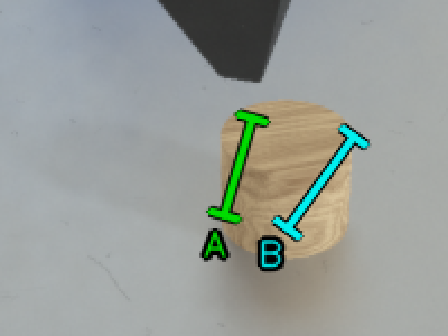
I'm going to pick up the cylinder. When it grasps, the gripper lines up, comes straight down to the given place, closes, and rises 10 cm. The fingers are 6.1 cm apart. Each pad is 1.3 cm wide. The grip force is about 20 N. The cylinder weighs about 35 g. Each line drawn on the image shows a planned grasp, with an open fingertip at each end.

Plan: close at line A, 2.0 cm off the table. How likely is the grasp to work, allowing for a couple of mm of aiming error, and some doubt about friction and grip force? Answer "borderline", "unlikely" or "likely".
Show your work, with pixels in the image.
Open fingertips: (224, 215) and (252, 118)
Way in: clear.
The fingers overlap it by 1.6 cm from their tips.
Width at the pads: 4.3 cm
Once gripped, the pads press on it about 15° from head-on.
Weight: about 35 g
Center of mass: (285, 178), 1.8 cm horizontally from the middle of where it's gripped
The pads can hold that.
Answer: likely
